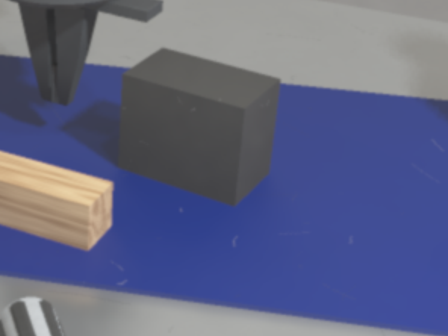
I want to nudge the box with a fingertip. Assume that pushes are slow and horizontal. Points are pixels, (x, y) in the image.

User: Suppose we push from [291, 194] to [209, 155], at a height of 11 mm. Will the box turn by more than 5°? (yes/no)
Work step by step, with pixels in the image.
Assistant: In the image, it goes mostly left.
The center of mass is at [197, 124]. Projected to the push's height, it's at [195, 149].
The push's line passes through the center of mass.
Pushing left, through the center of mass, slides it with almost no turn.
Answer: no
